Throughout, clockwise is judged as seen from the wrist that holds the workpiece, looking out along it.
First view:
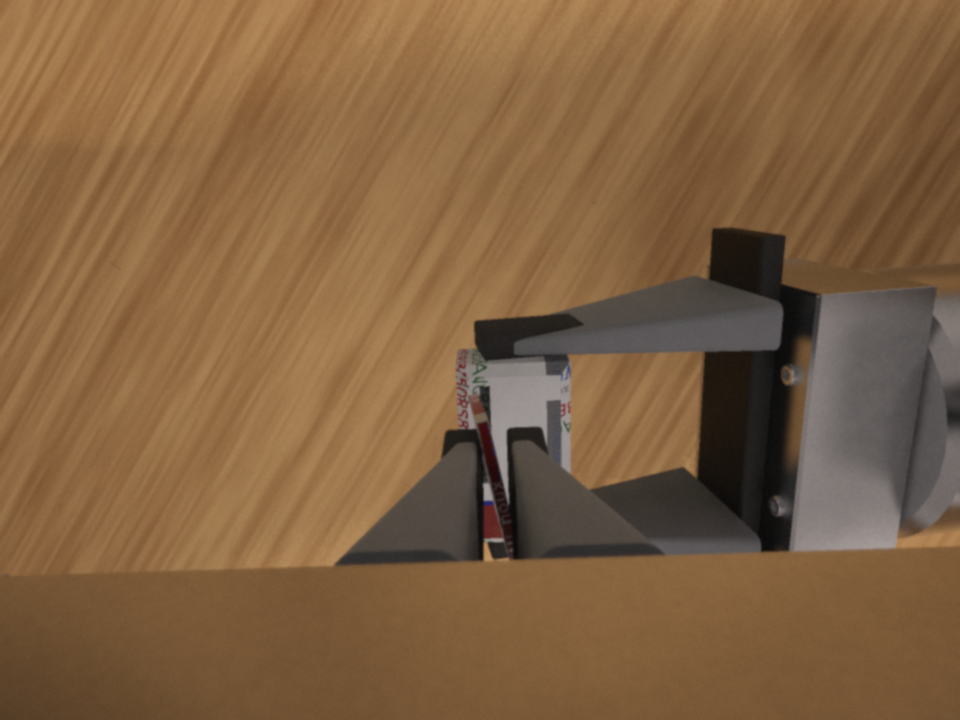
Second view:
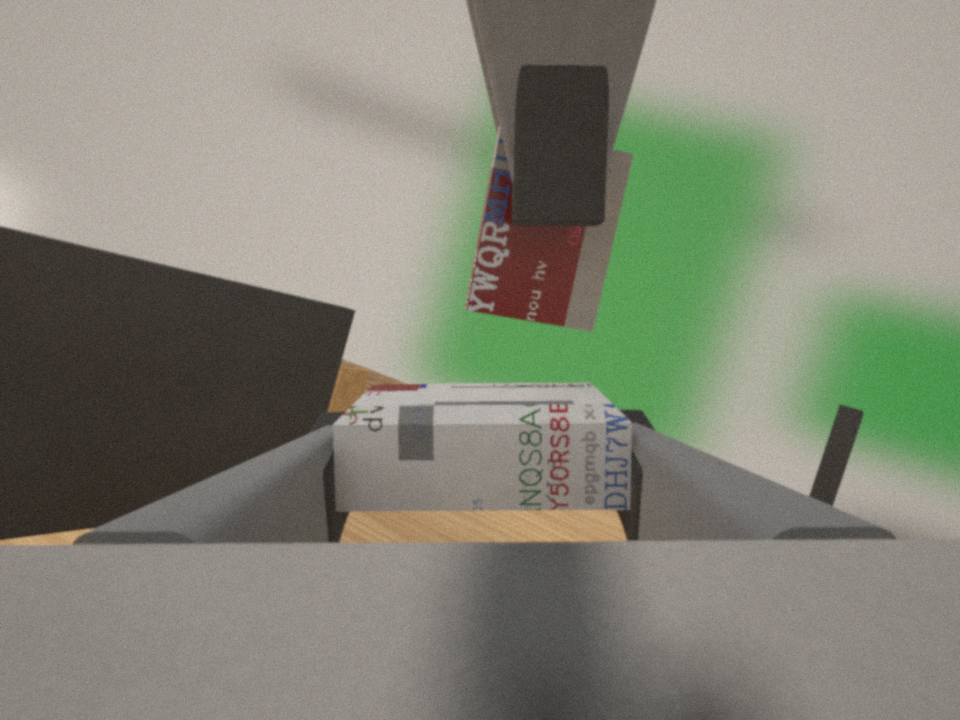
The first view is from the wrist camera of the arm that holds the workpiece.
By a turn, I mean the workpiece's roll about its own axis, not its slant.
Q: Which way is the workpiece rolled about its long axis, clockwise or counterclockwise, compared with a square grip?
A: Counterclockwise
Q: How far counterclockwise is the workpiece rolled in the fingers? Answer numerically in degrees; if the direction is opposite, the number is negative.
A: 11
